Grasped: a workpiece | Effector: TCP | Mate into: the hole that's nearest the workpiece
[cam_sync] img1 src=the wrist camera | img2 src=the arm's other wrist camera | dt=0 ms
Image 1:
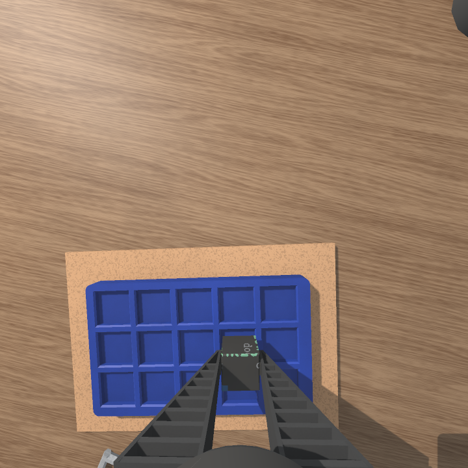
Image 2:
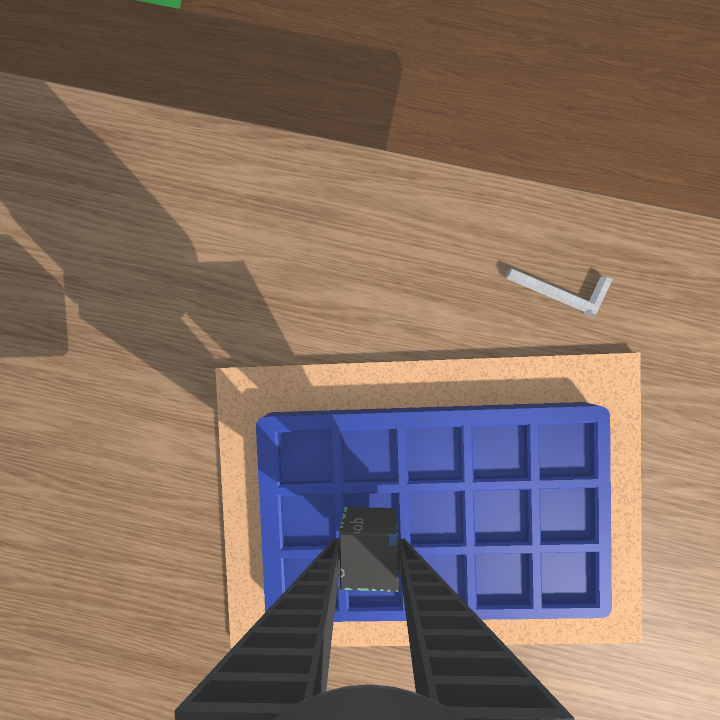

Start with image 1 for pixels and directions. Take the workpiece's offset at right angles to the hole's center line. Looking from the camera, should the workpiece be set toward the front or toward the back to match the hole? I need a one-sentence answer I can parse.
It should be set toward the back.

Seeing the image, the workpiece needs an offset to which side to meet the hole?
The left

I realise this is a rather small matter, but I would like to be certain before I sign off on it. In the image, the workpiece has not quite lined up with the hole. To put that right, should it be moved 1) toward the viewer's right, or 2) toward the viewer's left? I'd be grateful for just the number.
2

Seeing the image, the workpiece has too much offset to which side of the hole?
The right

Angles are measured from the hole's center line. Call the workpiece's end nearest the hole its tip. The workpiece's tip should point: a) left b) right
b

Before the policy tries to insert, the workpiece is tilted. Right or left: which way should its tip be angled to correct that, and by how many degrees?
Right, 2 degrees

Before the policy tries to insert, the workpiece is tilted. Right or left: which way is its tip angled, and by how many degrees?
Left, 2 degrees
